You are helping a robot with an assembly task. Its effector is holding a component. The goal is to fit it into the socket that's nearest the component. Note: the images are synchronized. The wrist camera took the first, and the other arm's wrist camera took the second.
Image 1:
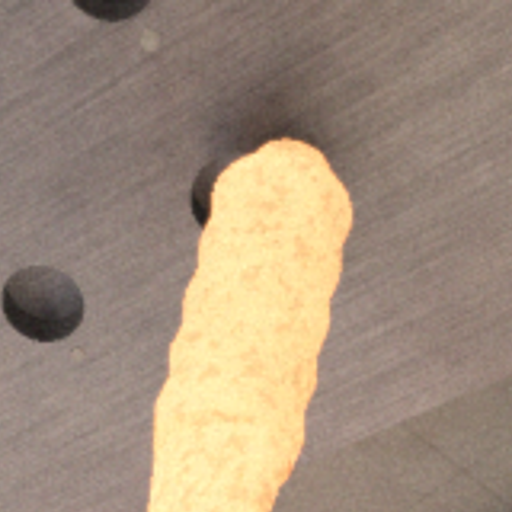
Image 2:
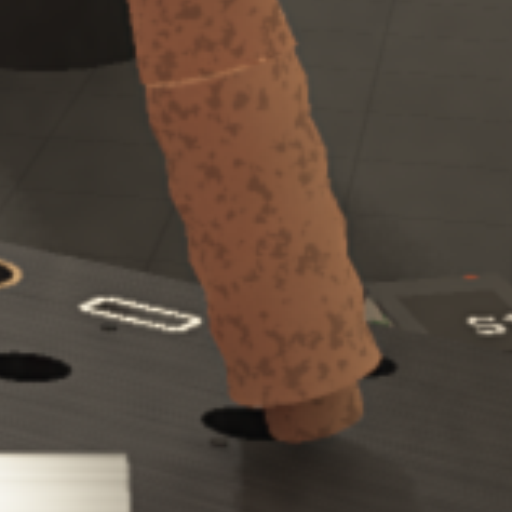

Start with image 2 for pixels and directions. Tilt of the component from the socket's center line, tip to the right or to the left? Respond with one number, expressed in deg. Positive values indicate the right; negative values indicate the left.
21

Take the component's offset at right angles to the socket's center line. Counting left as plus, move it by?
6.9 mm

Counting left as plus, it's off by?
-6.9 mm

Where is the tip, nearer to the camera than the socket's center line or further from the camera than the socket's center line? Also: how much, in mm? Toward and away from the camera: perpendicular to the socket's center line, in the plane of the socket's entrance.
nearer, 2.6 mm

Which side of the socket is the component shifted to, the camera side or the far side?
The camera side, 2.6 mm.

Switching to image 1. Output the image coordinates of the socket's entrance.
(235, 199)

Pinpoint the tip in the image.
(290, 174)

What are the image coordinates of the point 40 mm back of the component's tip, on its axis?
(221, 457)

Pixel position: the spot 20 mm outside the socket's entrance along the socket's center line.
(235, 287)

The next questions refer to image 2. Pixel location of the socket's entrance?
(251, 423)

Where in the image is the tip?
(317, 422)

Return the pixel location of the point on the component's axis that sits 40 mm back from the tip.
(216, 60)

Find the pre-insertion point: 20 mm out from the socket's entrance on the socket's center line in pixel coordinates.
(270, 243)

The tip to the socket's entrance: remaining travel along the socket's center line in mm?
1.9 mm

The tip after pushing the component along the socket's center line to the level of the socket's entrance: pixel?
(315, 438)

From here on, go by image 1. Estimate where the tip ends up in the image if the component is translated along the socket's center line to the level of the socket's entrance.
(289, 167)

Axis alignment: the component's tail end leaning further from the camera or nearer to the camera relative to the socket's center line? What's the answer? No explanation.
further

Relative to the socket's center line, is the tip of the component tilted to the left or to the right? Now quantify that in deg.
right, 12°
